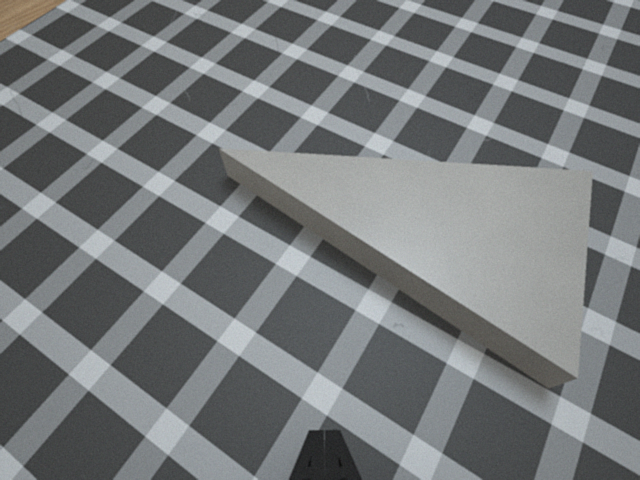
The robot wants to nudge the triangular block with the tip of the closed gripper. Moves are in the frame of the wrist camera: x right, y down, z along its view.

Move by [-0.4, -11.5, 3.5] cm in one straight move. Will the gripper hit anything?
No
